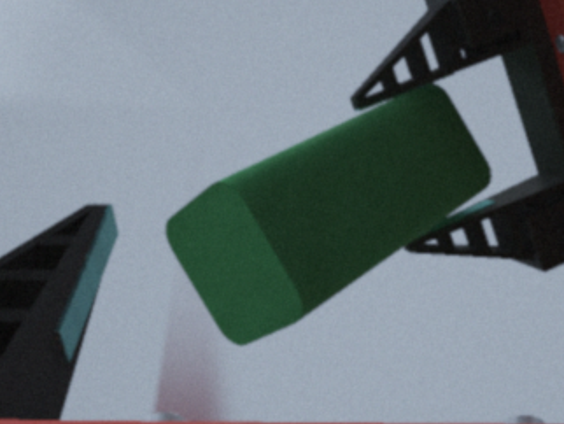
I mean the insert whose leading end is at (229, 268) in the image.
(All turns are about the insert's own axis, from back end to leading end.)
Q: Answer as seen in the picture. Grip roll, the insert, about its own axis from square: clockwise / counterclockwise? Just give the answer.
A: counterclockwise
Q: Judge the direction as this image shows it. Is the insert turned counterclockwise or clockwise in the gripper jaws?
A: counterclockwise
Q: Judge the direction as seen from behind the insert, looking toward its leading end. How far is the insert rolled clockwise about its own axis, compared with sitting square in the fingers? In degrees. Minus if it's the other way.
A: 14
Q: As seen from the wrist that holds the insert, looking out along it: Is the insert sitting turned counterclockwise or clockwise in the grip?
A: clockwise
